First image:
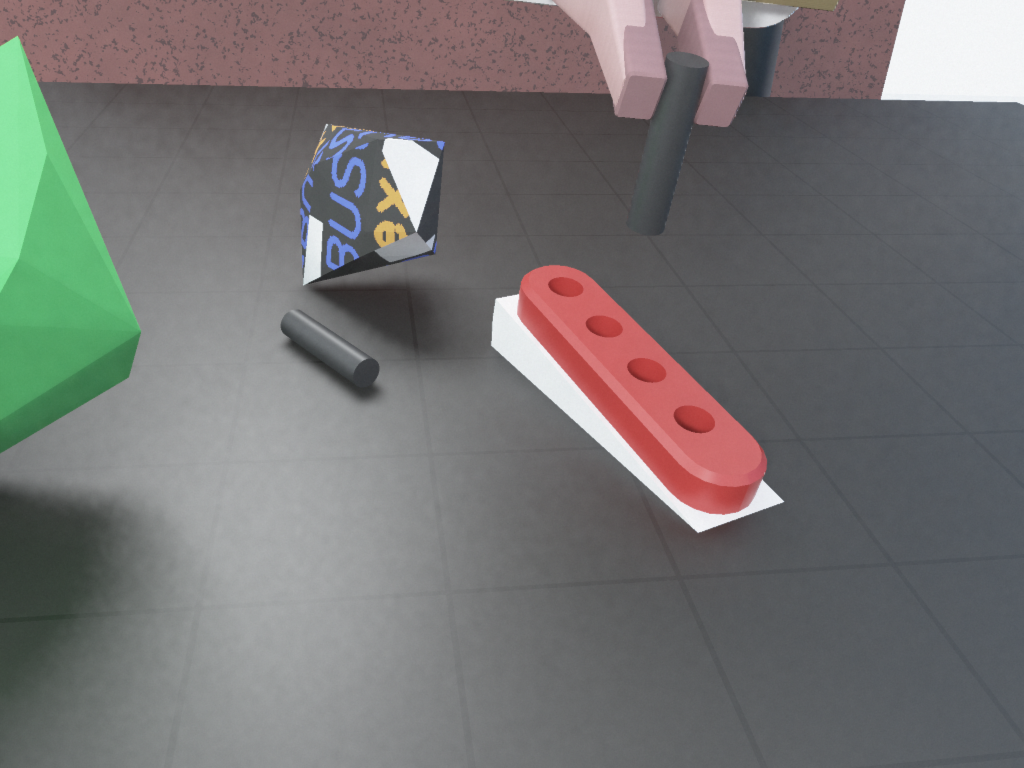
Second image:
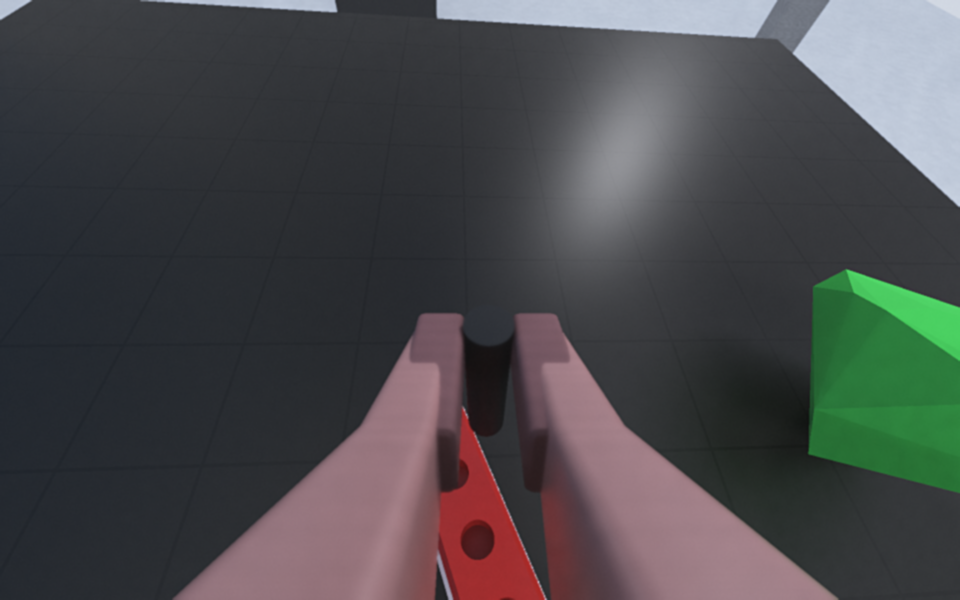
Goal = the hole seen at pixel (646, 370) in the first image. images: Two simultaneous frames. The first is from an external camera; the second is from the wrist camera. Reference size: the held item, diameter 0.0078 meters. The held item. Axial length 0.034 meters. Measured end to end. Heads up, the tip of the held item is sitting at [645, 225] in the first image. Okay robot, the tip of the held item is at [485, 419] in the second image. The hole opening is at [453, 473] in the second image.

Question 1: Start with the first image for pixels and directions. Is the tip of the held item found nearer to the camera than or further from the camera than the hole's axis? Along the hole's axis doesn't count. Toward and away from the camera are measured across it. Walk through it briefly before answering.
The first image: tip at [645, 225], hole at [646, 370]
The second image: tip at [485, 419], hole at [453, 473]
Let g be the gap along the axis, d the offset away from the first image's camera, and s the offset to the right in the first image
s ≈ -8.4 mm
In the first image it looks 27.9 mm out along the axis: 0.81 g + 0.58 d + 0.01 s = 27.9
In the second image it looks 9.0 mm out along the axis: 0.29 g - 0.8 d + 0.52 s = 9.0
Solving: g = 36.9 mm, d = -3.3 mm
Answer: nearer
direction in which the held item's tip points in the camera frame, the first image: [-0.13, 0.78, 0.61]
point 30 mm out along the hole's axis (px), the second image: [446, 433]
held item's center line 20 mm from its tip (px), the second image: [487, 372]
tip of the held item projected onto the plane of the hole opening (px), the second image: [484, 471]
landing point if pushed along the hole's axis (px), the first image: [608, 369]

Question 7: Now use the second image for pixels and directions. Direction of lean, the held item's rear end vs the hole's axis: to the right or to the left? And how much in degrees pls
0°
